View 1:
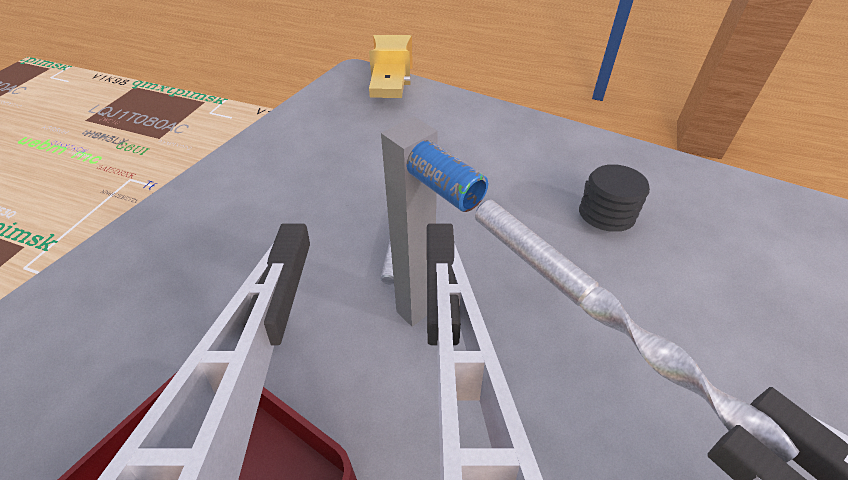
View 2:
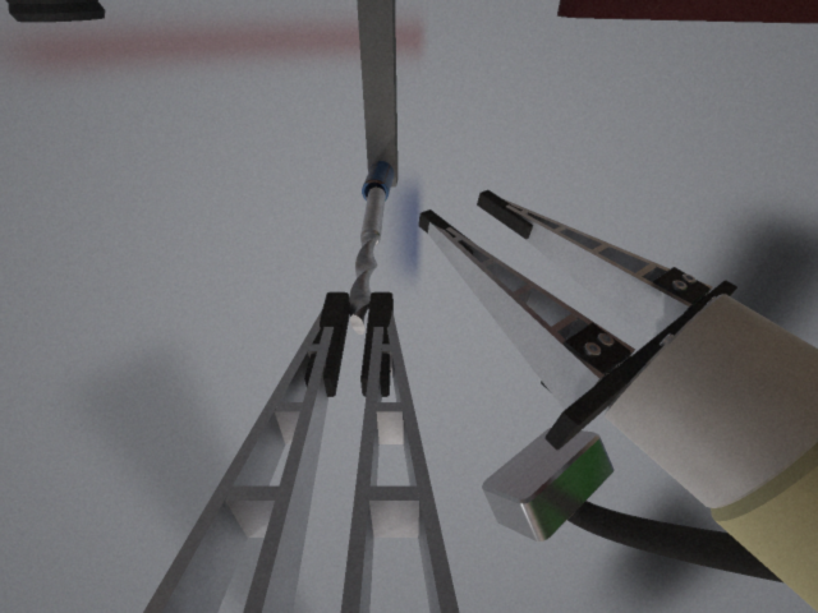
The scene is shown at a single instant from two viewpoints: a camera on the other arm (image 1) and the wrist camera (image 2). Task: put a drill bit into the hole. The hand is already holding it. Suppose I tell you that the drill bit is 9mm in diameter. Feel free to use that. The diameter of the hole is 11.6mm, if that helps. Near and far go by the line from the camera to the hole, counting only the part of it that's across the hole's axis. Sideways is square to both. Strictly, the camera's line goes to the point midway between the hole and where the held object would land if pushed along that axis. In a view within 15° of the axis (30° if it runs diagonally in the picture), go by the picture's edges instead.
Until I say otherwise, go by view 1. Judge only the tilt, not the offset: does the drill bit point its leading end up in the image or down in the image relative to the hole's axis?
up
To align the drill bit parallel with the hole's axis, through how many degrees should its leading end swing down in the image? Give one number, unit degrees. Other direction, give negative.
3.3
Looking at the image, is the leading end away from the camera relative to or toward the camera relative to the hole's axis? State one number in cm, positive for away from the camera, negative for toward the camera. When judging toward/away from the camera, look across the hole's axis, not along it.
0.0
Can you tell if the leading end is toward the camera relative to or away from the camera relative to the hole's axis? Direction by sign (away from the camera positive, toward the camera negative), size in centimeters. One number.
0.0
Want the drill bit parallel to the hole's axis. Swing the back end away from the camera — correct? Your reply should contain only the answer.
yes
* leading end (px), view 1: (483, 209)
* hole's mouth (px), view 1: (474, 194)
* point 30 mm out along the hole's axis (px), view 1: (542, 241)
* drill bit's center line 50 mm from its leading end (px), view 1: (600, 304)
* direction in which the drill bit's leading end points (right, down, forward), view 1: [-0.61, -0.58, 0.54]
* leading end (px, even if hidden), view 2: (376, 194)
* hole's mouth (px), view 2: (375, 192)
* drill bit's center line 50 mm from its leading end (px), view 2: (369, 243)
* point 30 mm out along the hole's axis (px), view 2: (366, 218)
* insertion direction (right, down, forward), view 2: [0.08, -0.63, 0.78]
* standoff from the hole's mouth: 0.6 cm
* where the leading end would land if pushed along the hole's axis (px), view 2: (378, 190)
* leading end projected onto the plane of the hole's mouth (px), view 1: (470, 200)
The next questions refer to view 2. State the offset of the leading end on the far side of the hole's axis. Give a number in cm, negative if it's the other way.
-0.2
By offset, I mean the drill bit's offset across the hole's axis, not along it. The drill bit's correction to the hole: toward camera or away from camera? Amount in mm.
Away from camera, 2 mm.
